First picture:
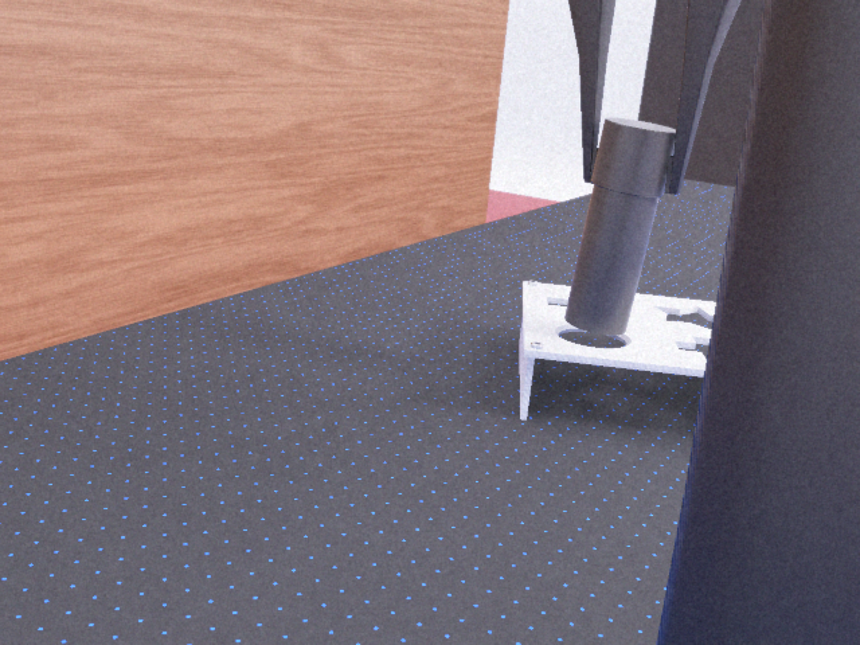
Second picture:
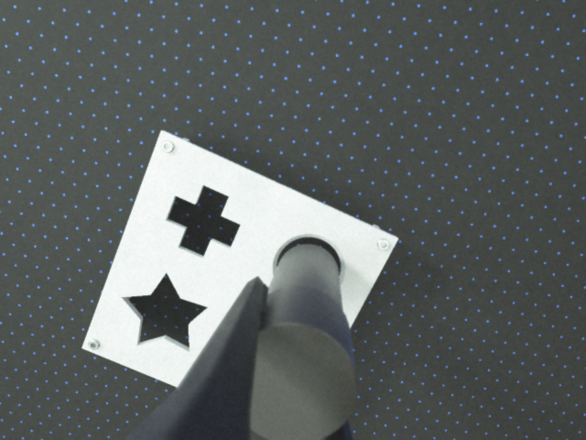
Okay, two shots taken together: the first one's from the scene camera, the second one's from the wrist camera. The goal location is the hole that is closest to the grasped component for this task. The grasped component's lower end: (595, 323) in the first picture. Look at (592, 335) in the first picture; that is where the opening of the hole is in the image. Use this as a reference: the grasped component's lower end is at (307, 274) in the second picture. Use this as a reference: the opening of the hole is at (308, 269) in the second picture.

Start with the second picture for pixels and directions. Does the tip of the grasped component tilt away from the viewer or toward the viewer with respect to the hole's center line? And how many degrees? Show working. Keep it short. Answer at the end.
Tip at (307, 274)
50 mm back along its center line: (301, 315)
If it were straight, that would be at (308, 323)
The difference has a component of 8.6 px toward the viewer
At about 2.57 px/mm, that's 8.6 / 2.57 = 3.3 mm
Its rear end leans asin(3.3 / 50) = 4° that way, so its tip points away from the viewer
=> away, 4 degrees

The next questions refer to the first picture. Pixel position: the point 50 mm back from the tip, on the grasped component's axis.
(619, 221)

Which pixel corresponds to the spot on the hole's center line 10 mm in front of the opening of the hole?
(595, 315)

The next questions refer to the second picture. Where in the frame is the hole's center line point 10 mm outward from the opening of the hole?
(308, 276)

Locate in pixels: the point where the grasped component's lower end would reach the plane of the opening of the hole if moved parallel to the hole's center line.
(307, 270)

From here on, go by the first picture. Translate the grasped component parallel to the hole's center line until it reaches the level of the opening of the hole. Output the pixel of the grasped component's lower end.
(593, 335)

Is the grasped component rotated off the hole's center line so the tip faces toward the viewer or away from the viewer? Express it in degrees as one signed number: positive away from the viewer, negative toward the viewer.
2

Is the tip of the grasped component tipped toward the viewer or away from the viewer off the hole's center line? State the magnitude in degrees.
away, 2 degrees
